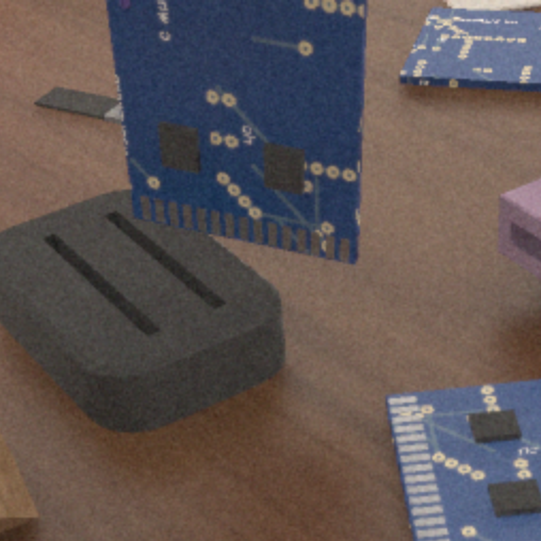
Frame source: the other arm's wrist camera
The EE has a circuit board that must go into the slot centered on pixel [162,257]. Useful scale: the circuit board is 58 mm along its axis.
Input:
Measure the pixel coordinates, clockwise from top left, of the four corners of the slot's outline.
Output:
(103, 215), (116, 210), (227, 303), (213, 309)
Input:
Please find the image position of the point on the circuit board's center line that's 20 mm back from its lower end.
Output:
(238, 102)
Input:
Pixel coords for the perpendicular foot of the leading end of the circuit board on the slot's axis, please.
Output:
(155, 217)
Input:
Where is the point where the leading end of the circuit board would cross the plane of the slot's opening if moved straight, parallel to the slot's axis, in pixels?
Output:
(249, 278)
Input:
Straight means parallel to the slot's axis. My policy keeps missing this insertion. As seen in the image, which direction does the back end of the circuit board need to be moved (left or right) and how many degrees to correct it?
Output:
Left, 3 degrees
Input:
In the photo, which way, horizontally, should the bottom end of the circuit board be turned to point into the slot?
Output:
Right
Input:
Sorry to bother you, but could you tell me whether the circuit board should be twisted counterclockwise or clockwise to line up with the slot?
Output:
Clockwise
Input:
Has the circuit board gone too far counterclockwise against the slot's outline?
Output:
Yes
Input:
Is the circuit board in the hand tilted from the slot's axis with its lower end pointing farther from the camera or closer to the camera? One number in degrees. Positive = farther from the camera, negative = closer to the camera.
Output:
7
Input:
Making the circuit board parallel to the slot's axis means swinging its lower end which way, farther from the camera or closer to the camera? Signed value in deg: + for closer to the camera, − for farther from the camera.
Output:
7
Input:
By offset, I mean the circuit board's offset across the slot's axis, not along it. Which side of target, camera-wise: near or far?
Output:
Near.
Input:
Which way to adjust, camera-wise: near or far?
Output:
Far.
